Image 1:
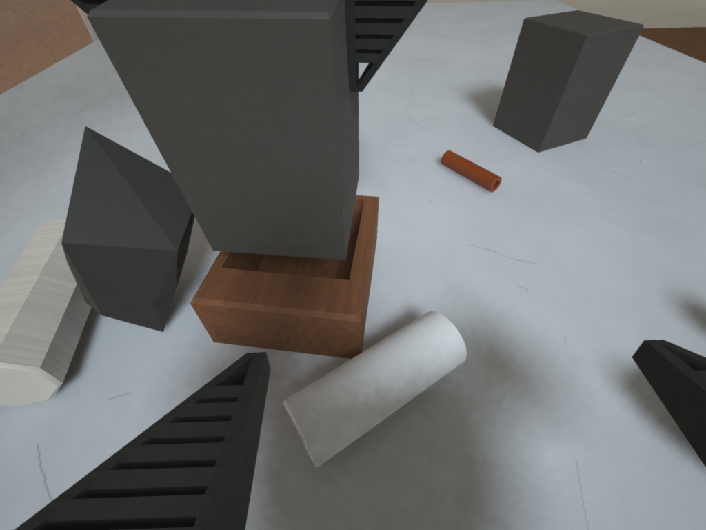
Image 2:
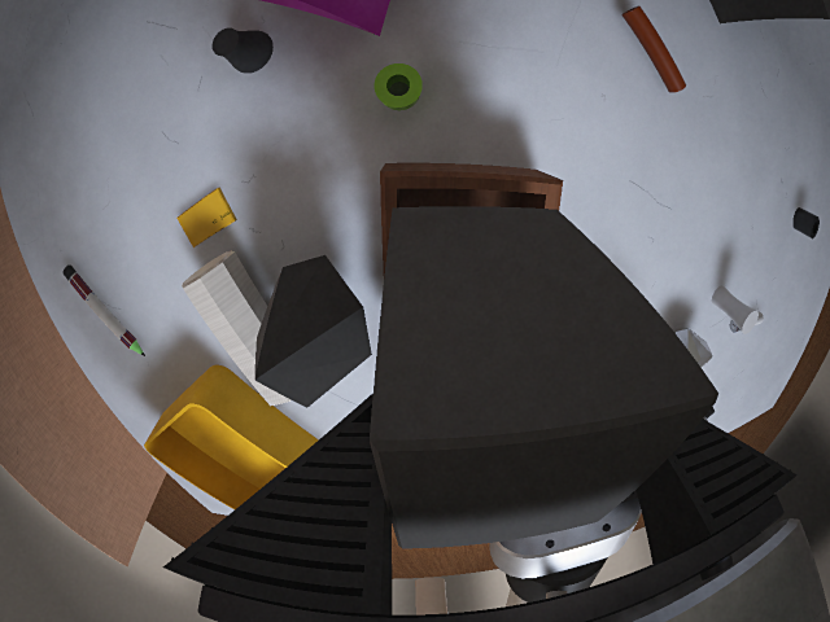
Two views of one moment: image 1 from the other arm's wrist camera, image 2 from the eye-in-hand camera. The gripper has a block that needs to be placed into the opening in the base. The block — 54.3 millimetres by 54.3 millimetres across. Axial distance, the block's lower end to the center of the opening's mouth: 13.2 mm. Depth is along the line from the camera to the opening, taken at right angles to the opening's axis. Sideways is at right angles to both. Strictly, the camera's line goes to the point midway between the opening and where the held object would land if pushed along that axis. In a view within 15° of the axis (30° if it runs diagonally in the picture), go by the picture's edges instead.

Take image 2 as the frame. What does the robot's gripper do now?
Tilt the block's rear end 4.8° closer to the camera, pivoting on its leading end. Shift the block 1.5 mm right and 0.9 mm closer to the camera. Then guide it straight in.
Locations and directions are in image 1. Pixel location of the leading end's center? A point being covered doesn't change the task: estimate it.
[293, 210]
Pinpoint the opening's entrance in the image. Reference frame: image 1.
[300, 230]
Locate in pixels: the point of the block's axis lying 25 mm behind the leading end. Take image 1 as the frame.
[283, 163]
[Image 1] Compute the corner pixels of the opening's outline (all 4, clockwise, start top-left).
[262, 193], [364, 200], [349, 280], [221, 267]
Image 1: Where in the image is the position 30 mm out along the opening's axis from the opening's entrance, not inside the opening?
[290, 176]
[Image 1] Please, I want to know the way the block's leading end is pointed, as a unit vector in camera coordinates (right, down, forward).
[0.02, 0.62, 0.79]
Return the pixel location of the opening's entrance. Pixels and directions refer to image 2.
[469, 260]
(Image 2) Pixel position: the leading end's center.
[473, 278]
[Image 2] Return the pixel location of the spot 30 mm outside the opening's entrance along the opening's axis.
[485, 297]
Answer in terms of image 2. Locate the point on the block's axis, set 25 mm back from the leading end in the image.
[486, 321]
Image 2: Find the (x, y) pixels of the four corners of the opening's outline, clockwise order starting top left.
[396, 188], [546, 194], [525, 319], [399, 321]
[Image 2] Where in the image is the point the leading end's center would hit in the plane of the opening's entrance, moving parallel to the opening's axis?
[467, 263]
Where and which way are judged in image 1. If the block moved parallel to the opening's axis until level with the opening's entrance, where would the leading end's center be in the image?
[297, 232]
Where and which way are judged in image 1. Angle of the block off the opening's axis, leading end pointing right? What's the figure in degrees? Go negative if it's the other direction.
1.6
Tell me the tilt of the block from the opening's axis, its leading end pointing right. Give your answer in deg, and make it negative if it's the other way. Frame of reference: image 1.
1.6
